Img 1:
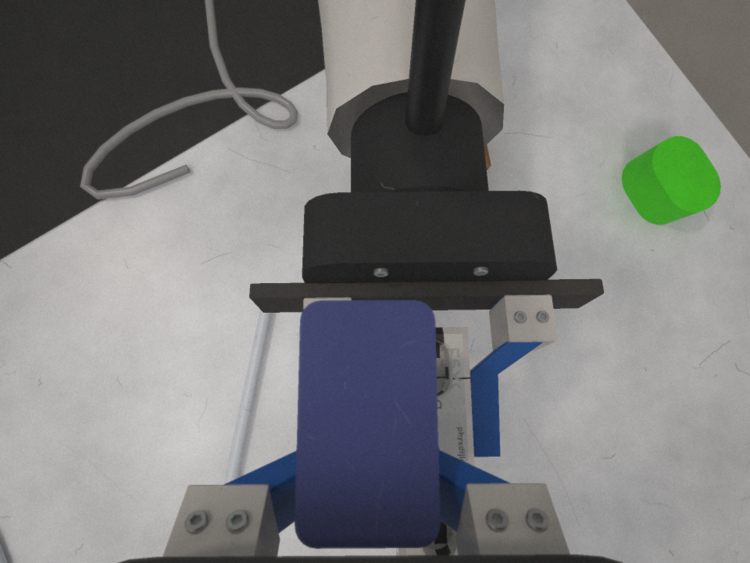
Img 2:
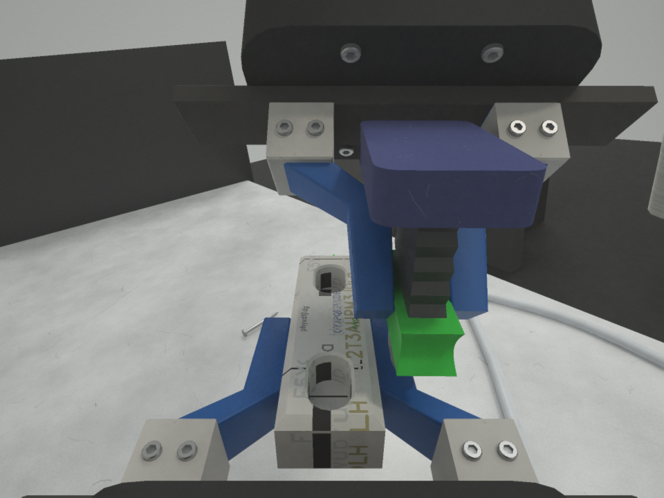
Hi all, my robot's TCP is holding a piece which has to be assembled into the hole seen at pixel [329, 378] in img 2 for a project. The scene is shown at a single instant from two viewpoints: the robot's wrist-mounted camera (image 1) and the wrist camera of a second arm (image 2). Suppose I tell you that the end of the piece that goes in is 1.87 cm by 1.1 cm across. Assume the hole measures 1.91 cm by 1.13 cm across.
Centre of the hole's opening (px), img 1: [433, 368]
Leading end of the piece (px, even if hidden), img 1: [368, 395]
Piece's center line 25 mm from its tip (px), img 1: [368, 402]
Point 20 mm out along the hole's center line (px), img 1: [442, 369]
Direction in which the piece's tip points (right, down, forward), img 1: [-0.01, 0.17, 0.99]
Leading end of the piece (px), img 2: [408, 352]
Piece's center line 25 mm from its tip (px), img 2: [417, 274]
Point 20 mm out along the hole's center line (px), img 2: [329, 314]
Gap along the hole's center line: 1 mm
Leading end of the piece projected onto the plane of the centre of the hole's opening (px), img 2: [408, 355]
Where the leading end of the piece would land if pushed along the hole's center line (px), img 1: [368, 395]

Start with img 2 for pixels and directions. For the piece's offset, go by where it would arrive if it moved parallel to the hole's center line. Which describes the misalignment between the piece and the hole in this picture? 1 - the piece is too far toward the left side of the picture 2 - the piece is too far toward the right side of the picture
2

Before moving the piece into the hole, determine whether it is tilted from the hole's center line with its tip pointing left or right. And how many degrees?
0°

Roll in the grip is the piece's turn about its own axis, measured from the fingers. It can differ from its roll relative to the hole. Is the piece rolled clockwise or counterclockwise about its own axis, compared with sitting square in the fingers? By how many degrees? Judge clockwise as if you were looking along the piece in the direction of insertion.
0°

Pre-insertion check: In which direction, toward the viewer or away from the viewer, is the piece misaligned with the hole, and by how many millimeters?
Away from the viewer, 11 mm

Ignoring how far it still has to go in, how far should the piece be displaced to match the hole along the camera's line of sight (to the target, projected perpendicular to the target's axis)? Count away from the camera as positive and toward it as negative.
-11 mm
